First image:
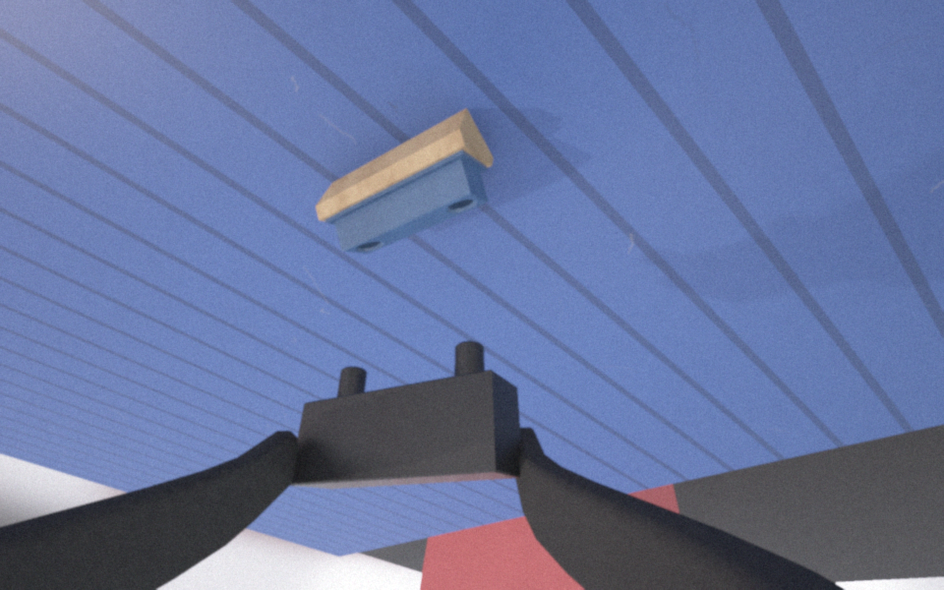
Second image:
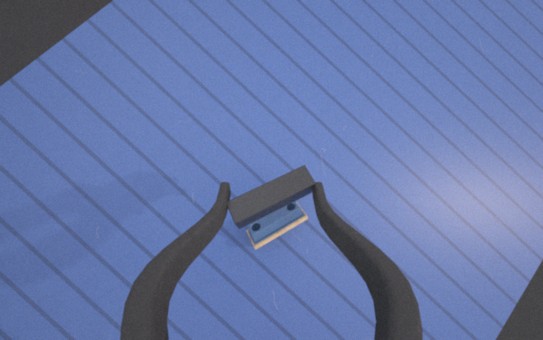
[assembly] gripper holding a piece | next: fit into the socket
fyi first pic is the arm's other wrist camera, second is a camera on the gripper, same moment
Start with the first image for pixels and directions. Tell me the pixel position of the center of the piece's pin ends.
(407, 358)
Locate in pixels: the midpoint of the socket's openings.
(412, 227)
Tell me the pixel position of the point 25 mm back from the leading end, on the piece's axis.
(400, 459)
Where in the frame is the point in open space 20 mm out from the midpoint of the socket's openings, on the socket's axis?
(428, 286)
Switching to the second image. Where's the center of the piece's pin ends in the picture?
(271, 204)
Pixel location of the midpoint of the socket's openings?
(273, 216)
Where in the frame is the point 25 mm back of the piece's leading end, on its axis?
(271, 195)
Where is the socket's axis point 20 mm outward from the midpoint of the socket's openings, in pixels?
(267, 203)
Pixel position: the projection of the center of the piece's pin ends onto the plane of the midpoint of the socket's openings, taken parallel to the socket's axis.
(283, 233)
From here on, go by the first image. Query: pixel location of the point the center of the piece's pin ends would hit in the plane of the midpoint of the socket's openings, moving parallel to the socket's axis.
(372, 217)
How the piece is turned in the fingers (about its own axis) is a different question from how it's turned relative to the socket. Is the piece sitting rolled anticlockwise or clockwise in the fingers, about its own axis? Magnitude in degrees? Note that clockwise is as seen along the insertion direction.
Anticlockwise, 27°
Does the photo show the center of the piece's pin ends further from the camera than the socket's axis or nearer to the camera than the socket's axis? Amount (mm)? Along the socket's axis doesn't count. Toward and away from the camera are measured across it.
Nearer, 17.7 mm
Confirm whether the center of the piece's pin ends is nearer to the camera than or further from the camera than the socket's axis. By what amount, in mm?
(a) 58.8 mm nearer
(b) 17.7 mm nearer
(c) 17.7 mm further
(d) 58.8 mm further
b
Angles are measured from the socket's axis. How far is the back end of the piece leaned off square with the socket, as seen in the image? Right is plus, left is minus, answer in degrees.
-16°
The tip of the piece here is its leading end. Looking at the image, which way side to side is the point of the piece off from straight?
Right
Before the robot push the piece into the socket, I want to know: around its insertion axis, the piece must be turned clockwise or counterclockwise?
Counterclockwise
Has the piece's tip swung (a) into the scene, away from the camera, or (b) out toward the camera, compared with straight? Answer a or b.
a
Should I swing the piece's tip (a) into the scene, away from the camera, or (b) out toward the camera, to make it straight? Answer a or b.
b
